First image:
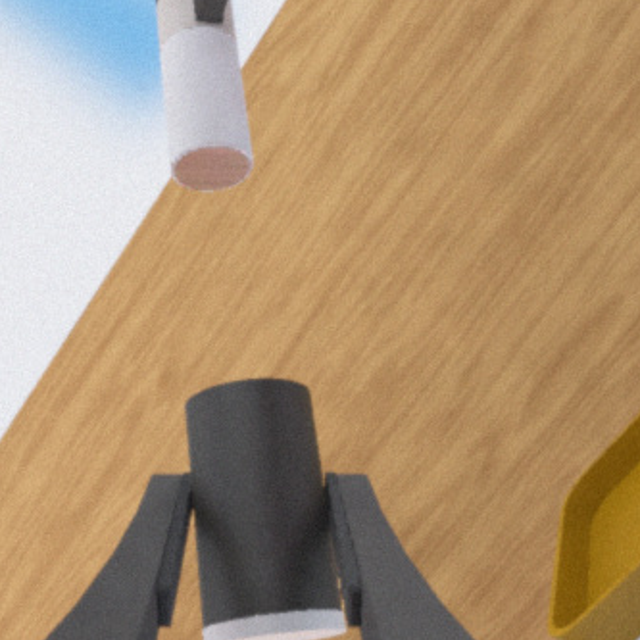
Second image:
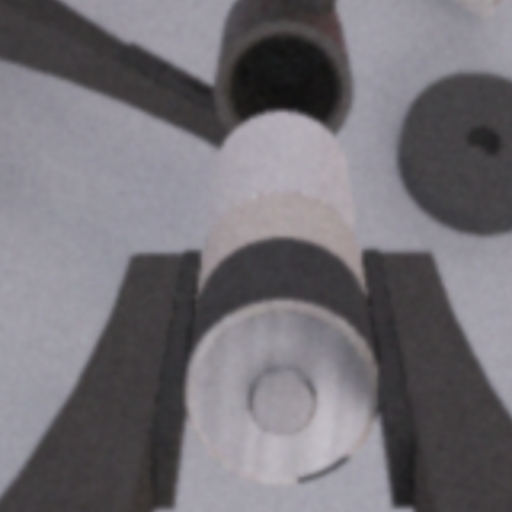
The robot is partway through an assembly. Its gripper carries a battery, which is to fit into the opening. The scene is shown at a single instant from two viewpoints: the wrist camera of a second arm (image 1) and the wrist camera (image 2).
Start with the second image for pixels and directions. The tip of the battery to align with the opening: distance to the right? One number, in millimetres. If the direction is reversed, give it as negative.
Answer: 0.4
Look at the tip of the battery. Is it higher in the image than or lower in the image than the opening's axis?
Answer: higher
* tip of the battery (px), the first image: [212, 169]
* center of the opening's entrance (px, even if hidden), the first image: [248, 401]
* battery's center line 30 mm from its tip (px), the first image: [197, 35]
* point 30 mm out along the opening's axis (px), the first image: [228, 230]
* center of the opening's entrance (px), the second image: [283, 90]
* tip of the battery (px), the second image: [281, 176]
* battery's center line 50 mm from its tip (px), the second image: [282, 396]
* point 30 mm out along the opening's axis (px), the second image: [284, 158]
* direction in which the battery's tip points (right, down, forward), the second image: [-0.01, -0.16, 0.99]
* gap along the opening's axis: 41.9 mm
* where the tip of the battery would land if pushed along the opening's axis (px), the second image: [280, 77]
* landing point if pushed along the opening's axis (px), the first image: [237, 400]
